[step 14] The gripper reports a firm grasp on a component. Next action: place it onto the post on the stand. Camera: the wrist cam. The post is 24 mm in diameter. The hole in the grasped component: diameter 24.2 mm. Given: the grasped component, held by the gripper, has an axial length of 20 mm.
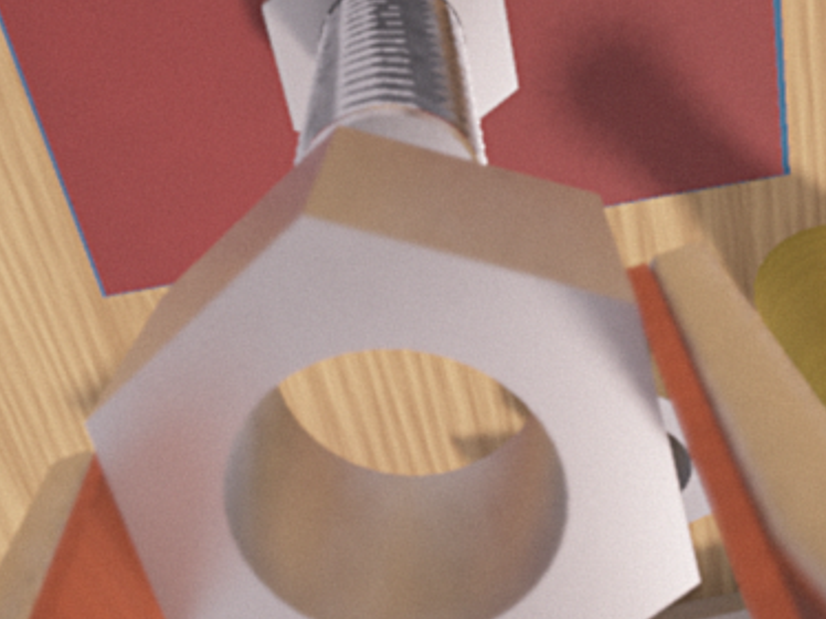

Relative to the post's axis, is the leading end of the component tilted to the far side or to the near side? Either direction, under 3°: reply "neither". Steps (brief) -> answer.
Leading end at (409, 357)
20 mm back along its center line: (395, 499)
If it were straight, that would be at (412, 524)
The difference has a component of 23.6 px to the near side
At about 10.89 px/mm, that's 23.6 / 10.89 = 2.2 mm
Its rear end leans asin(2.2 / 20) = 6° that way, so its leading end points to the far side
Final answer: Far side

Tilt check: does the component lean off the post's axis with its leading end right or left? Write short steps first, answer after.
Leading end at (409, 357)
20 mm back along its center line: (395, 499)
If it were straight, that would be at (412, 524)
The difference has a component of 17.3 px left
At about 14.2 px/mm, that's 17.3 / 14.2 = 1.2 mm
Its rear end leans asin(1.2 / 20) = 3° that way, so its leading end points right
Final answer: Right

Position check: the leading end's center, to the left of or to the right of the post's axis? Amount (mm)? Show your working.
Leading end at (409, 357), post at (390, 199)
Gap along the axis ≈ 34.6 mm
Pushed straight on, it lands at (405, 183)
Its miss has a component of 15.3 px right
Scale that way ≈ 8.48 px/mm
Offset = 15.3 / 8.48 = 1.8 mm
Final answer: 1.8 mm right

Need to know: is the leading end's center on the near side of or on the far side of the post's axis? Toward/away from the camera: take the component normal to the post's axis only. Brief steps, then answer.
Leading end at (409, 357), post at (390, 199)
Gap along the axis ≈ 34.6 mm
Pushed straight on, it lands at (405, 183)
Its miss has a component of 15.5 px to the near side
Scale that way ≈ 7.59 px/mm
Offset = 15.5 / 7.59 = 2.0 mm
Final answer: Near side

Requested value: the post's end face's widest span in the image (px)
183

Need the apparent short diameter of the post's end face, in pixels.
162

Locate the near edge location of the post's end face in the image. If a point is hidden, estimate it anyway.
(389, 114)

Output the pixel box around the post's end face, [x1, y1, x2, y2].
[299, 114, 482, 278]

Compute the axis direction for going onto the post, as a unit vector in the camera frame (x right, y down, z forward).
[-0.01, -0.42, 0.91]
